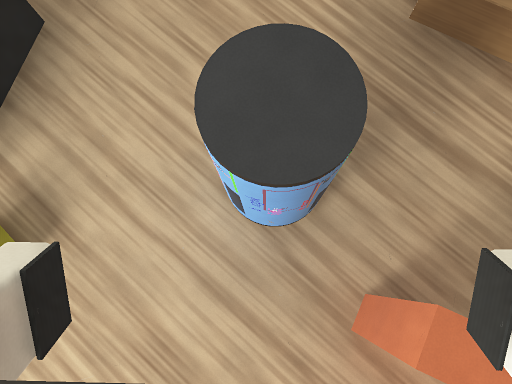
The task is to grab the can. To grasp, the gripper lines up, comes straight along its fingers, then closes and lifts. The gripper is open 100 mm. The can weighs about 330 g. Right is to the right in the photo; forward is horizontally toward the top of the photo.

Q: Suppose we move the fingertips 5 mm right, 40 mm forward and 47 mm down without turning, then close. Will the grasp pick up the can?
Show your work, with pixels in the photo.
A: Open fingertips: (147, 175) and (411, 178)
Their height above the table: 116 mm
Way in: clear.
The fingers overlap it by 7 mm from their tips.
They meet a corner or a slope.
That's too steep for friction to hold.
Answer: No
